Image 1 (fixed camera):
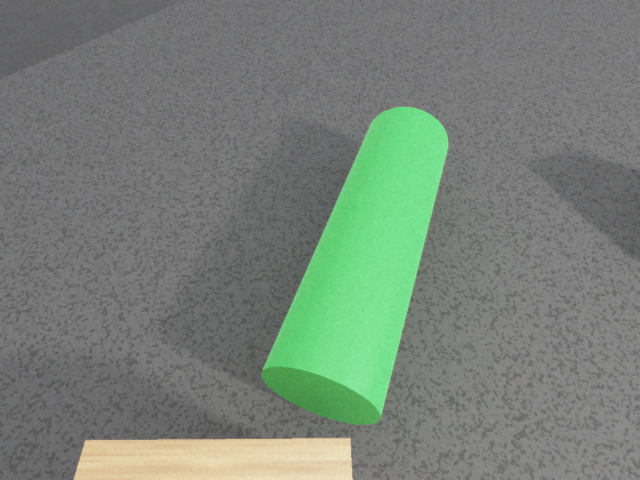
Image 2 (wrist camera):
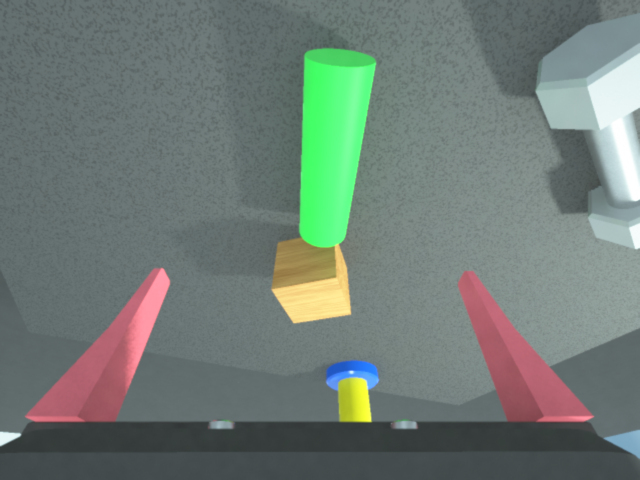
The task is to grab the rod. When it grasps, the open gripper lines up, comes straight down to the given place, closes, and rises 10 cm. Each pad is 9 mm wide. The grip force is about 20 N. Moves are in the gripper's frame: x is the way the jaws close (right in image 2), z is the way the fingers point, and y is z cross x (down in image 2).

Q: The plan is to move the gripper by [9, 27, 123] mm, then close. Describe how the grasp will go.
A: It's held firmly, and lifts cleanly.

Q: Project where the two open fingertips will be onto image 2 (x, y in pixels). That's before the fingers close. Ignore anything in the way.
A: [254, 166] and [401, 168]

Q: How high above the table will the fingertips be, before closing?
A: 25 mm

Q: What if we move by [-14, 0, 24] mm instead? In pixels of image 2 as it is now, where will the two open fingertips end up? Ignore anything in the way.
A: [154, 230] and [409, 233]

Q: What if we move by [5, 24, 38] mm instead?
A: [218, 246] and [428, 248]

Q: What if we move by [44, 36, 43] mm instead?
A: [297, 255] and [490, 257]

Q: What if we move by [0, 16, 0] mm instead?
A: [180, 300] and [447, 302]
